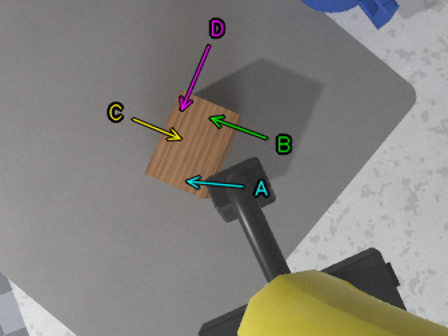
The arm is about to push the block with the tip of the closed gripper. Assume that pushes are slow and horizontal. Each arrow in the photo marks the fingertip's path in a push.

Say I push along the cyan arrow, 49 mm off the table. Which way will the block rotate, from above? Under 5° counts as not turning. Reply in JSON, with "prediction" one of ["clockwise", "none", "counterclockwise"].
{"prediction": "clockwise"}
